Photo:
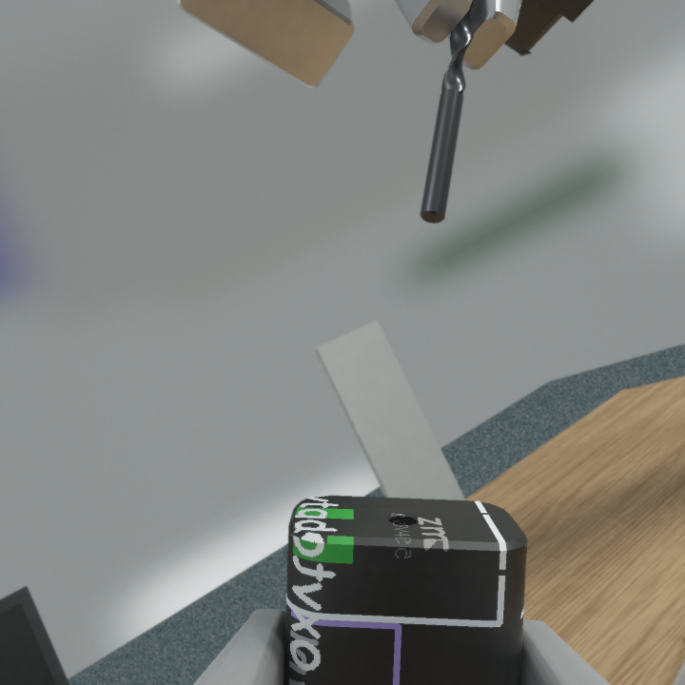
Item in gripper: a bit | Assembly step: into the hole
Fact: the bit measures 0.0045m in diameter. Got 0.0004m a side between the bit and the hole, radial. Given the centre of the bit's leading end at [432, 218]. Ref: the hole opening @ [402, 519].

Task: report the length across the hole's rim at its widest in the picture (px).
29
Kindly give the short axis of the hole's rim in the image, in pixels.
10
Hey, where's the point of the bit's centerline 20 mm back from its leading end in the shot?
[447, 122]
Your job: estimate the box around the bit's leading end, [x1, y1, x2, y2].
[421, 214, 442, 223]
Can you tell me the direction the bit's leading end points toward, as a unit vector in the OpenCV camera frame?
[-0.18, 0.95, -0.24]
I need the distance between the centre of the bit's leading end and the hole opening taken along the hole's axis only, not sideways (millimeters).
55.7
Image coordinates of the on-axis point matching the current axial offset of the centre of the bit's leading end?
[414, 219]
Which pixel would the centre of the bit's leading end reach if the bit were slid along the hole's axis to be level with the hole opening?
[419, 522]
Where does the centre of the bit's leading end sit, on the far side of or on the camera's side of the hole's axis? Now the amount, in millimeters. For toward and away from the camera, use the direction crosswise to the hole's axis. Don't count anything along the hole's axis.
0.7 mm to the camera's side
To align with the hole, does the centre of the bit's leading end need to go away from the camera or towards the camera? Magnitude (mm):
0.7 mm away
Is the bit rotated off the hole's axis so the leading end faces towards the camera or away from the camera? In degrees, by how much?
18° towards
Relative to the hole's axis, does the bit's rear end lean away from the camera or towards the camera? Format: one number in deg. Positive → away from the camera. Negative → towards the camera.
18
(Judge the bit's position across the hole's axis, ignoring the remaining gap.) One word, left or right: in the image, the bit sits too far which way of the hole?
right
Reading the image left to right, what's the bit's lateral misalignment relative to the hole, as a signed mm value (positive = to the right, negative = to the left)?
+3.1 mm
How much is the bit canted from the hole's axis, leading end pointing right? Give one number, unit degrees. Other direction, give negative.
-7
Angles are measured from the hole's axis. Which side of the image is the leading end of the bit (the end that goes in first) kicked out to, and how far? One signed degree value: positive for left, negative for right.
7°
